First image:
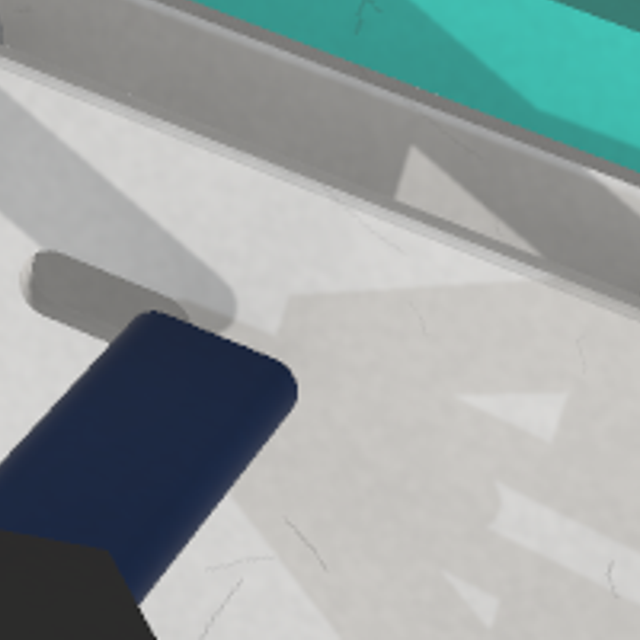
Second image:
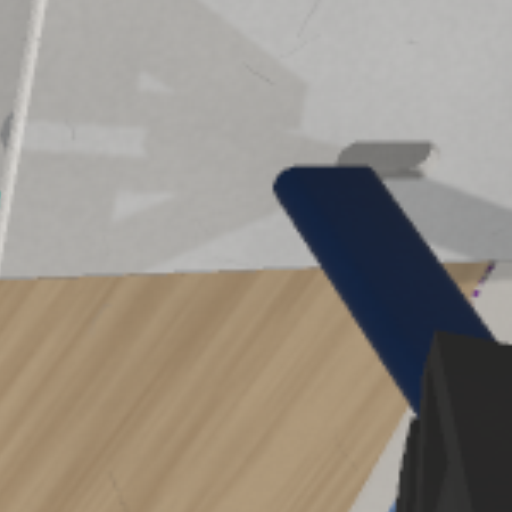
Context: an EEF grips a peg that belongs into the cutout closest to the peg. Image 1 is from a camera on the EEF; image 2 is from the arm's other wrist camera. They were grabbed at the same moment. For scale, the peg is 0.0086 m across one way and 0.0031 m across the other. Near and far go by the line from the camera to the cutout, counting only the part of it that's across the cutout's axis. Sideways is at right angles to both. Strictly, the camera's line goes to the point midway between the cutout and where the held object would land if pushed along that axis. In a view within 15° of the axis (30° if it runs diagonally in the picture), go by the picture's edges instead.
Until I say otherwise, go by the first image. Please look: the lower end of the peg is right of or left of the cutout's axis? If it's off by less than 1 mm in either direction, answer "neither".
Right
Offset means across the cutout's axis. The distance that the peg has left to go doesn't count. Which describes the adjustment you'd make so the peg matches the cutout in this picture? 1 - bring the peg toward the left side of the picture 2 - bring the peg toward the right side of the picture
1
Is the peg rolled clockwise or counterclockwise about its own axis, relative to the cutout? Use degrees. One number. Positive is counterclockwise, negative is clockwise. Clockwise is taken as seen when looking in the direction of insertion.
0
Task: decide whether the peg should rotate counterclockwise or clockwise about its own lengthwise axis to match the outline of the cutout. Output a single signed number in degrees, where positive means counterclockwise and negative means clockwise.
0
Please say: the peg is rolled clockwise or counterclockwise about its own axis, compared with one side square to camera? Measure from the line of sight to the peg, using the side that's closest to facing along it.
Counterclockwise
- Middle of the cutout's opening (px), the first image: [105, 306]
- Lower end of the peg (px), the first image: [211, 364]
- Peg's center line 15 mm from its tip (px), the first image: [97, 498]
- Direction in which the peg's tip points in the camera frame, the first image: [0.40, -0.25, 0.88]
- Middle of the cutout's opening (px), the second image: [388, 160]
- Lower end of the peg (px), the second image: [325, 183]
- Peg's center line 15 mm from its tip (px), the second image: [399, 292]
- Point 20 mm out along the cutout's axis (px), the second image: [494, 303]
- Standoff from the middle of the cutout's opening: 2.3 mm
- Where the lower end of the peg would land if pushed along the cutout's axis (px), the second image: [314, 167]
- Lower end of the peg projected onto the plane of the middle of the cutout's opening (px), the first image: [227, 346]
